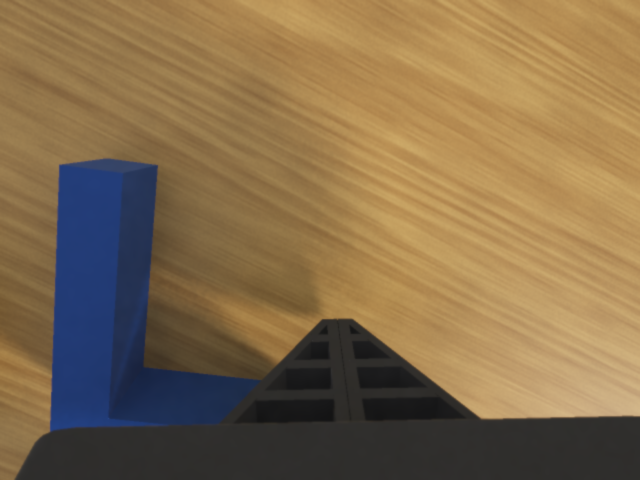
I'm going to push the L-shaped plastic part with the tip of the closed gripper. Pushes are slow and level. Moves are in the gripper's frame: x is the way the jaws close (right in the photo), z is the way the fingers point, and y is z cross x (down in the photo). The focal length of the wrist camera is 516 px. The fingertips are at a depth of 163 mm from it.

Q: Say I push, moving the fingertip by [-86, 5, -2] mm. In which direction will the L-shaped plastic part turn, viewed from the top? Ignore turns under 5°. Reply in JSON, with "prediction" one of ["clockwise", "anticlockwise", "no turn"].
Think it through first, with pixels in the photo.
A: The push goes from [336, 333] to [63, 354].
In the photo, it goes mostly left.
The center of mass is at [149, 353]. Projected to the push's height, it's at [154, 345].
The push's line passes through the center of mass.
Pushing left, through the center of mass, slides it with almost no turn.
Answer: {"prediction": "no turn"}
